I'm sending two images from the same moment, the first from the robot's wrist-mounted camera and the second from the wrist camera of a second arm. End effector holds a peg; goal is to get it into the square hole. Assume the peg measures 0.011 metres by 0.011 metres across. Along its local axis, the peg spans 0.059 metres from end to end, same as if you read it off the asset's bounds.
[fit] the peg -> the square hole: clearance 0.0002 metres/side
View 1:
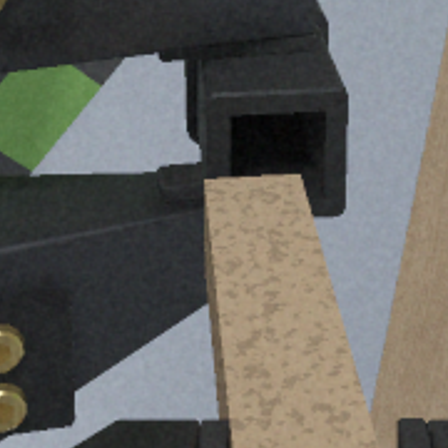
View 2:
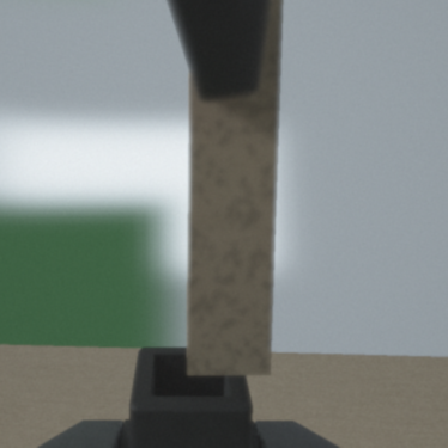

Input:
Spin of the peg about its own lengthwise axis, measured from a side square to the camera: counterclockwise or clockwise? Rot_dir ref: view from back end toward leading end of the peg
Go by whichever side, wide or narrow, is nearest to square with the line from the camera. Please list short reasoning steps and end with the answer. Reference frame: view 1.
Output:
Across its leading end, its midline runs from [204, 223] to [299, 217]
Square to the camera, that would run from [205, 230] to [299, 210]
So it's rolled about 10° clockwise
Final answer: clockwise

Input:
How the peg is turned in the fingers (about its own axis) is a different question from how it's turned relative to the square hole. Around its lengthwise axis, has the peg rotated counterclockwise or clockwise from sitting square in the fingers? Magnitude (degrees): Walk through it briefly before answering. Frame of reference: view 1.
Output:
Across its leading end, its midline runs from [204, 223] to [299, 217]
Square in the fingers, that would run from [204, 223] to [299, 216]
So it's rolled about 1° clockwise
Final answer: clockwise, 1°

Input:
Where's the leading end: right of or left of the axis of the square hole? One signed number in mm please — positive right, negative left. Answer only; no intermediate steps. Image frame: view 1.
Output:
-4.4

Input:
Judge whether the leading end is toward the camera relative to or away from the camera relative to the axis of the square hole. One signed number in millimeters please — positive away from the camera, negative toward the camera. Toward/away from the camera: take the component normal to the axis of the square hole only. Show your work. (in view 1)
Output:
View 1: leading end at [252, 220], square hole at [277, 157]
View 2: leading end at [225, 353], square hole at [190, 374]
Let g be the gap along the axis, d the offset away from view 1's camera, and s the offset to the right in view 1
s ≈ -4.4 mm
In view 1 it looks 6.0 mm out along the axis: 0.47 g + 0.88 d + 0.03 s = 6.0
In view 2 it looks 2.8 mm out along the axis: 0.86 g + 0.11 d + 0.5 s = 2.8
Solving: g = 5.3 mm, d = 4.1 mm
Final answer: 4.1

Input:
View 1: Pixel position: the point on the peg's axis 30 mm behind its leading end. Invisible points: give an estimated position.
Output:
[284, 399]

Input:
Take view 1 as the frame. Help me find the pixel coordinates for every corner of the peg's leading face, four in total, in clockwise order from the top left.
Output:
[204, 179], [300, 173], [299, 260], [204, 266]

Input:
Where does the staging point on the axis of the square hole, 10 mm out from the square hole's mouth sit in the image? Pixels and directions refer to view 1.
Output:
[288, 200]

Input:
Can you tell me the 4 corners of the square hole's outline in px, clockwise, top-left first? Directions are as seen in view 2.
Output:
[154, 354], [224, 354], [231, 396], [150, 396]

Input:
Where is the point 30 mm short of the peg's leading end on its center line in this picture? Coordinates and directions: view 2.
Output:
[229, 145]

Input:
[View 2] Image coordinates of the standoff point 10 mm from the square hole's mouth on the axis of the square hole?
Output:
[190, 311]

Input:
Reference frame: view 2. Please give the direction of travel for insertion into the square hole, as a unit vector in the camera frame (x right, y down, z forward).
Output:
[-0.01, 0.99, 0.14]

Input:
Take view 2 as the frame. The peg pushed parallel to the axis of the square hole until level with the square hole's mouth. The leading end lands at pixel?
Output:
[224, 387]

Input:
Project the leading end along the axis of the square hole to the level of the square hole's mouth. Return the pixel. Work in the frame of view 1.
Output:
[248, 197]

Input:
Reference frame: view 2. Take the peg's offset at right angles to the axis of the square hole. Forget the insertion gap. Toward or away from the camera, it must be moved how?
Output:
Away from the camera

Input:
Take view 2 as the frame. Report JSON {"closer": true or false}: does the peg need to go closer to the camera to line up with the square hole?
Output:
{"closer": false}
